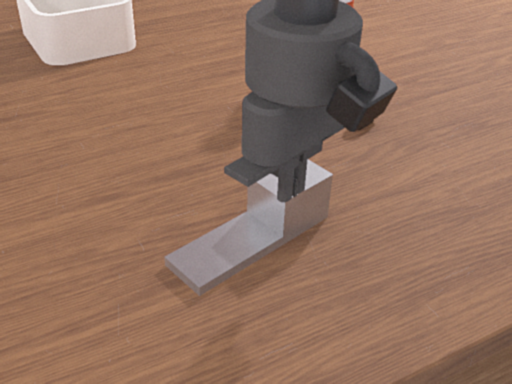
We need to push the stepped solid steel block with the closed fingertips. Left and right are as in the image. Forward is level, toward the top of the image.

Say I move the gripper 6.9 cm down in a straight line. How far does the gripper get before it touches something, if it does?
About 6.0 cm
